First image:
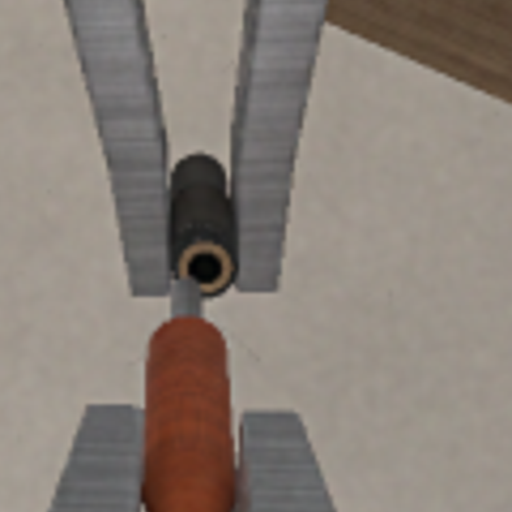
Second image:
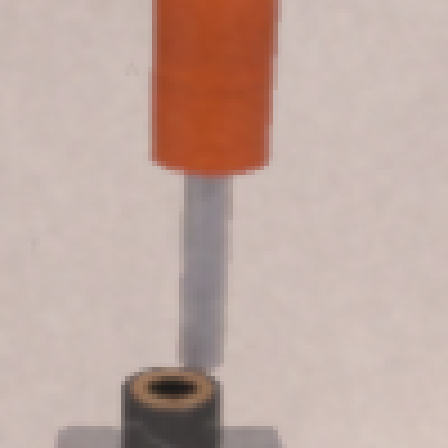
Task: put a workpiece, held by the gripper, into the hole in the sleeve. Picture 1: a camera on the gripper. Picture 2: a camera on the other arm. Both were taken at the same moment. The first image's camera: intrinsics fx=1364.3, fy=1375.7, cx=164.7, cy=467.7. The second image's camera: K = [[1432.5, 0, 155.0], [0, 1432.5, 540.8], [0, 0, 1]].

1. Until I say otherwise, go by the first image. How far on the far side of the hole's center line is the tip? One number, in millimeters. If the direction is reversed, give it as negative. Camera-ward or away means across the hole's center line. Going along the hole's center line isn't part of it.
2.4
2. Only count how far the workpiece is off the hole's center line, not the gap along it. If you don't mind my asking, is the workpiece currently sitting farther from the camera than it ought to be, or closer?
farther
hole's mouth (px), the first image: [205, 268]
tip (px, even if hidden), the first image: [186, 289]
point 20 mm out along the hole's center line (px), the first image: [210, 336]
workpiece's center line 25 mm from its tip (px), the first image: [187, 381]
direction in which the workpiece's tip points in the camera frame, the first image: [0.01, -0.52, 0.86]
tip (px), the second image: [200, 366]
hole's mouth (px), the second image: [172, 388]
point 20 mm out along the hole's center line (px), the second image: [176, 153]
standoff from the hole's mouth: 0.9 mm
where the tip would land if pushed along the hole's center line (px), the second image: [200, 375]
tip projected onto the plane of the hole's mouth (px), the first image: [186, 286]
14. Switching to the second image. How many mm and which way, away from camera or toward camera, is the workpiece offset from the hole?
2.6 mm away from the camera.
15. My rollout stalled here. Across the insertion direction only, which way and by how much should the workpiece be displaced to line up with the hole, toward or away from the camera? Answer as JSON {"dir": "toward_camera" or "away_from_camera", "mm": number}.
{"dir": "toward_camera", "mm": 2.6}
